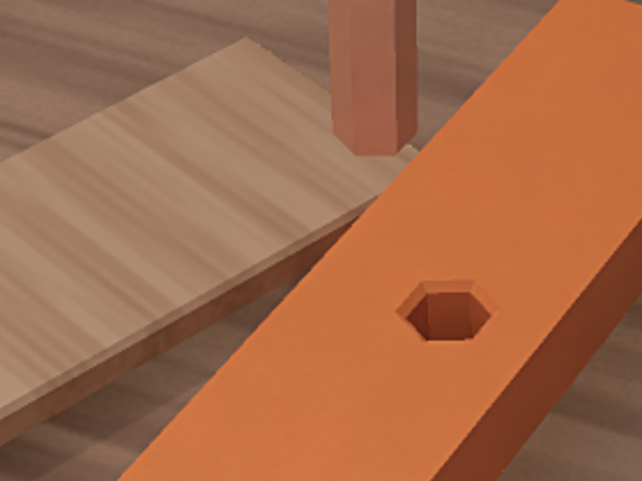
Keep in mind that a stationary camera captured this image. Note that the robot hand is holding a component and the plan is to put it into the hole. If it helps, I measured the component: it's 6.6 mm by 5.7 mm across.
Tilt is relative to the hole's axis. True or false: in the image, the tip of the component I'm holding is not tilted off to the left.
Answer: False

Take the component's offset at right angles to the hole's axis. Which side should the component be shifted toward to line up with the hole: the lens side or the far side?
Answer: the far side

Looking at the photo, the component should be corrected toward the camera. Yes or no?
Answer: No

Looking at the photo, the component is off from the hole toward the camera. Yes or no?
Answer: Yes

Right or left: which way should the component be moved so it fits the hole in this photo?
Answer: right

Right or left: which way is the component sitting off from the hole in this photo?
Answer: left

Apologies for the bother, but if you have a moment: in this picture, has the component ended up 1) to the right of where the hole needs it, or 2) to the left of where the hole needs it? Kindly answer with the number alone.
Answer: 2
